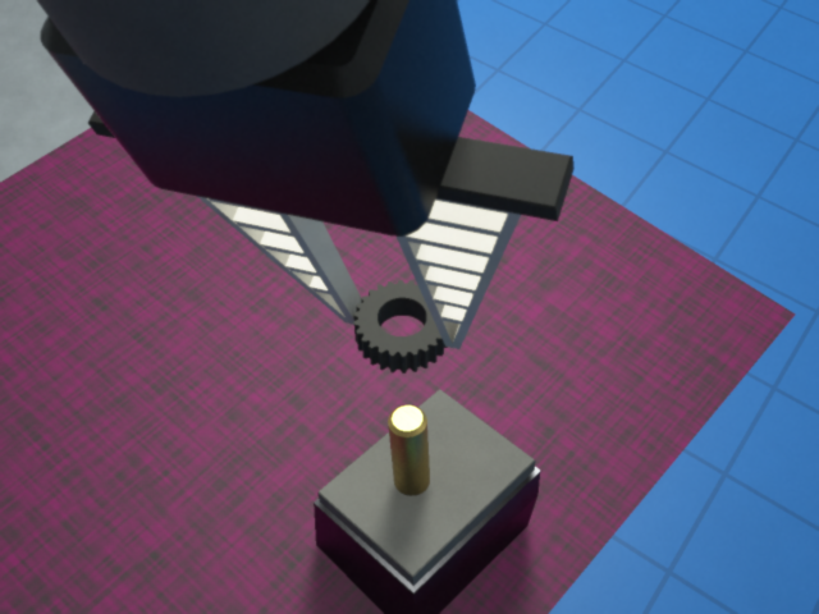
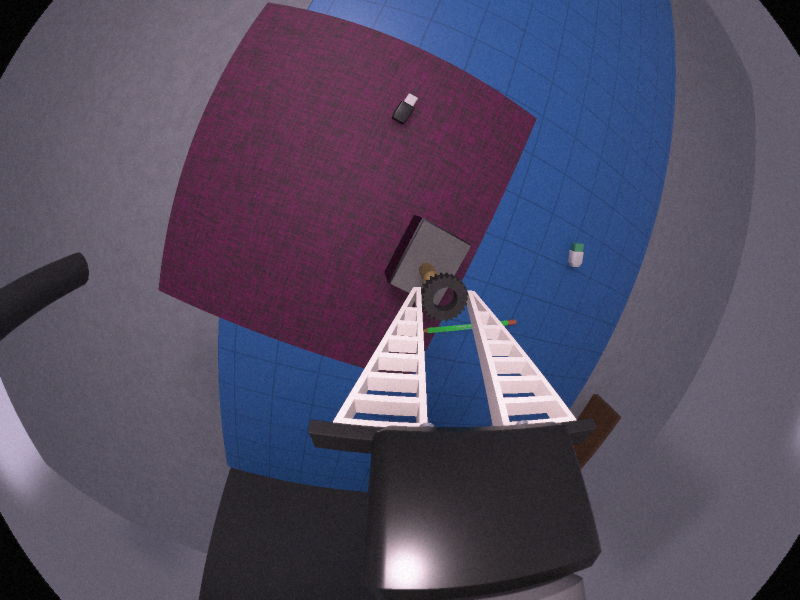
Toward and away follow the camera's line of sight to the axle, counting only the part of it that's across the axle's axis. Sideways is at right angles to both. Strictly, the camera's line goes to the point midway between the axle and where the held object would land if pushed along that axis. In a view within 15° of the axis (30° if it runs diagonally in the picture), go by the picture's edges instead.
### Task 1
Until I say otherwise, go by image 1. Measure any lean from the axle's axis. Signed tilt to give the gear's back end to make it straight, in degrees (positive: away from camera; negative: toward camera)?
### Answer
+4°

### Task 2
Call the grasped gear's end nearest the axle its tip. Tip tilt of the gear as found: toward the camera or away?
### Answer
As found, the tip is tilted 4° away from the camera.

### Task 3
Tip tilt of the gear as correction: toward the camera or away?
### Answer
As correction, the tip should be tilted 4° toward the camera.
